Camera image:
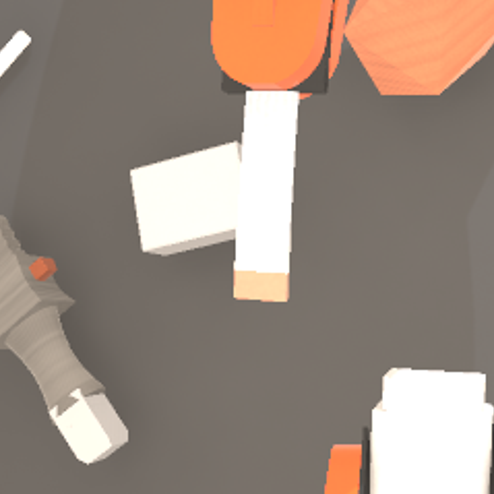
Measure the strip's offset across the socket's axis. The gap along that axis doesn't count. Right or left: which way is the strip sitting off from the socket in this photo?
left

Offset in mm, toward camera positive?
10 mm
